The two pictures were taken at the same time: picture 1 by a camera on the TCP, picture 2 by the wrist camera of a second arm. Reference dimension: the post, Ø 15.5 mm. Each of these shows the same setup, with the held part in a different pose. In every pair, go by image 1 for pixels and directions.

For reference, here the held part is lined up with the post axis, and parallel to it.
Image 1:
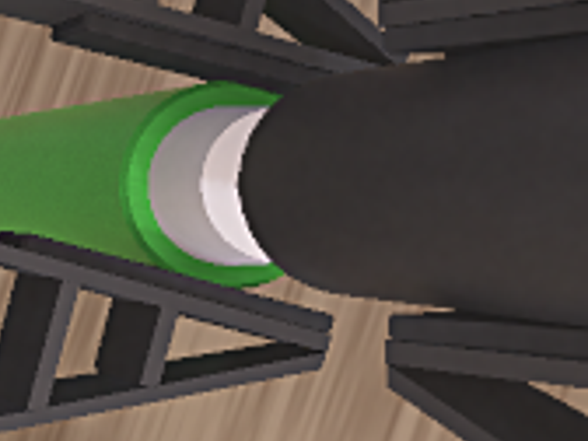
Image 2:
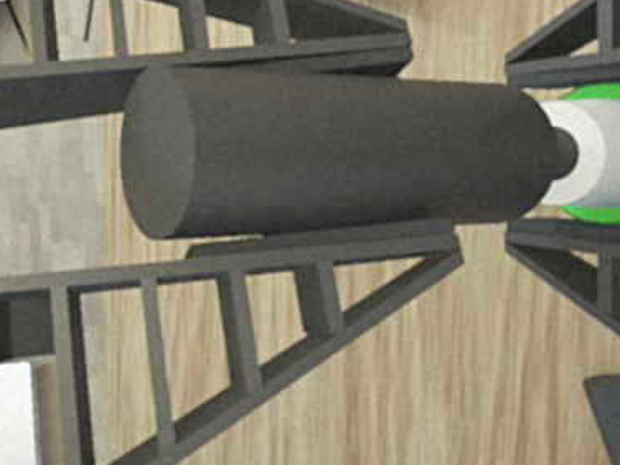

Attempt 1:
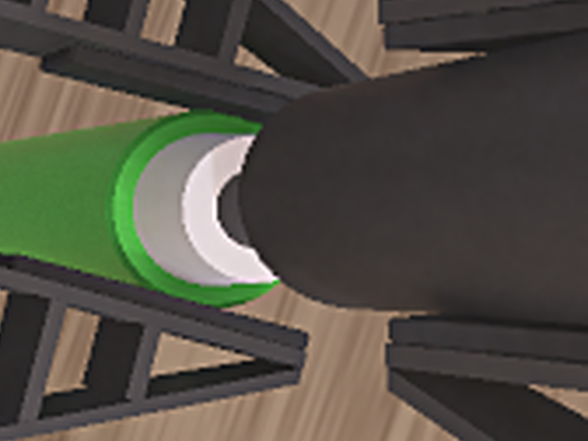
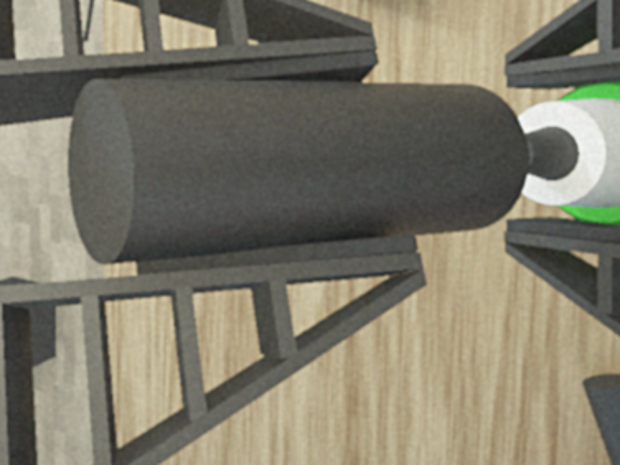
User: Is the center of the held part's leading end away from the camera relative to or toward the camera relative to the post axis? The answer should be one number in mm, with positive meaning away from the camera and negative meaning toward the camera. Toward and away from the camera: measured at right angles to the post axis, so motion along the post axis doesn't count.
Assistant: -1.3
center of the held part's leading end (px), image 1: (351, 197)
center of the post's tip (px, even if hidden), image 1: (293, 208)
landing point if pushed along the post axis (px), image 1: (278, 198)

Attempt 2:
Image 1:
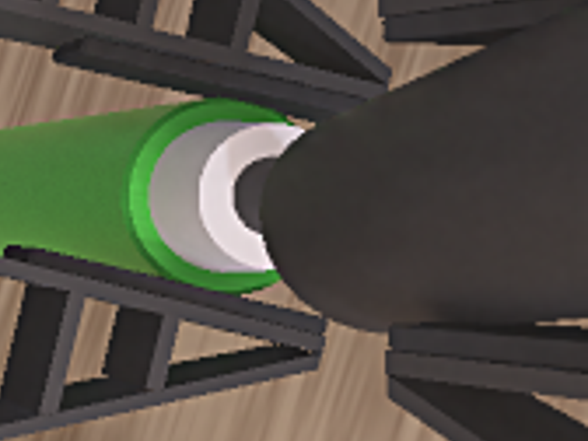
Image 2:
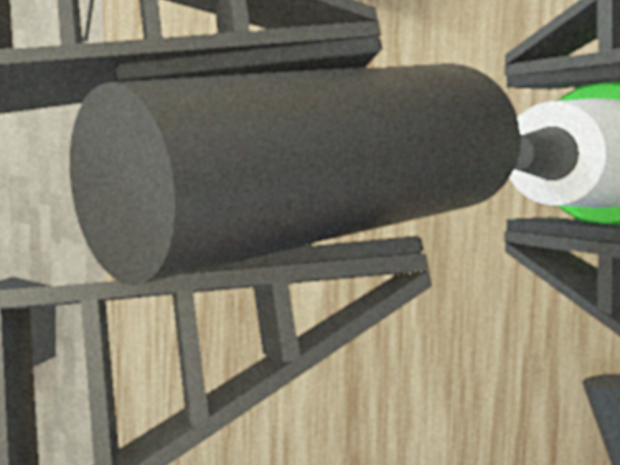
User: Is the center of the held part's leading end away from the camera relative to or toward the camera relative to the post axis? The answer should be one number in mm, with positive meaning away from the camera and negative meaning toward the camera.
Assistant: -1.0
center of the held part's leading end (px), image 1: (380, 221)
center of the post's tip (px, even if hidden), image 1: (309, 196)
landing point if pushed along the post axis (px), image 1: (298, 218)

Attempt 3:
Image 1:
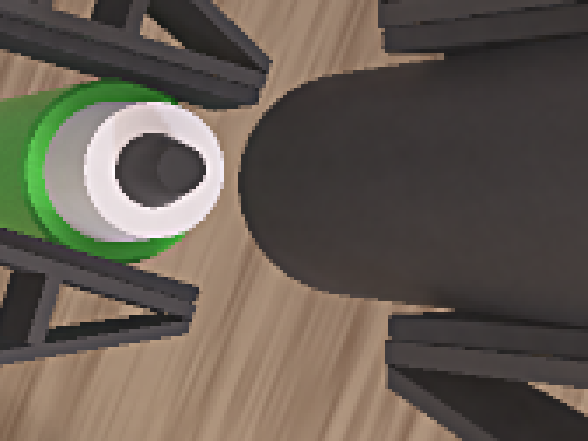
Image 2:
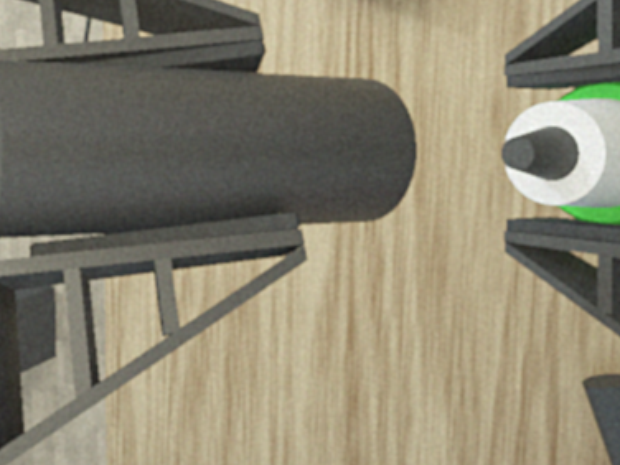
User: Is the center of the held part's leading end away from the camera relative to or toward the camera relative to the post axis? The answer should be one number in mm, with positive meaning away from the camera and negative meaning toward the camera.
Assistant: 4.1
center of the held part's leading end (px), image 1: (351, 184)
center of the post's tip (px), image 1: (182, 168)
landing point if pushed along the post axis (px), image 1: (225, 185)

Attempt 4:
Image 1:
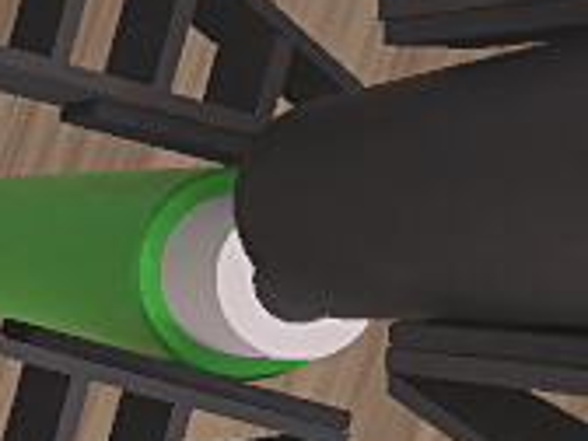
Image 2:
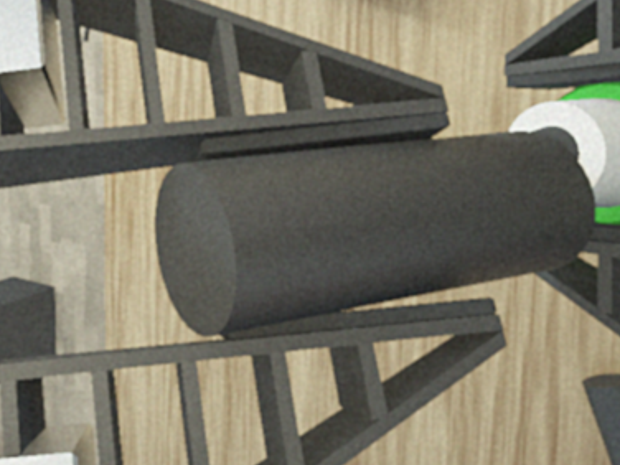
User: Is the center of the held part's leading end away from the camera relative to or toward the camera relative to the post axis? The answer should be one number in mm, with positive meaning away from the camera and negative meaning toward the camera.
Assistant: -0.5
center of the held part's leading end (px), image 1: (344, 207)
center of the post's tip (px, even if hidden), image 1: (339, 284)
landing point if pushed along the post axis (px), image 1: (337, 207)
